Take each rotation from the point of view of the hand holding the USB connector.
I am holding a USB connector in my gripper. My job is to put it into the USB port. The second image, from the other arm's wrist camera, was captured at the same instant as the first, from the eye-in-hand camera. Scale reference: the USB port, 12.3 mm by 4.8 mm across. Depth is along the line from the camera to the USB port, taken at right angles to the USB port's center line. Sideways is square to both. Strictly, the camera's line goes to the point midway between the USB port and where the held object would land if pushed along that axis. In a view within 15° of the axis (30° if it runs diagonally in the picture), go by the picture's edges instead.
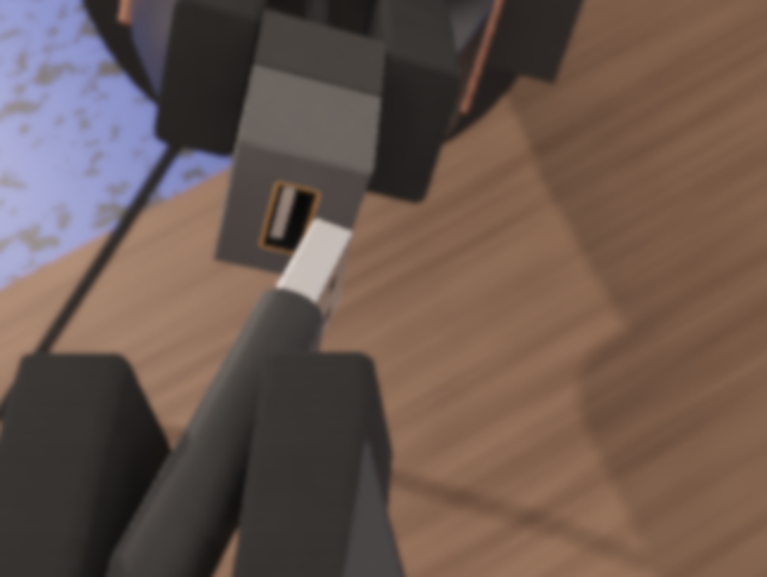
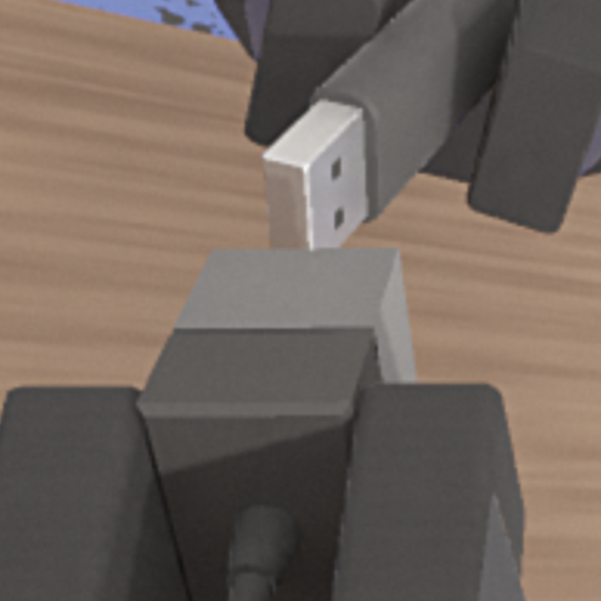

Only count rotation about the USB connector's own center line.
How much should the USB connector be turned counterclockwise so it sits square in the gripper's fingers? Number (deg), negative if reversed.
15
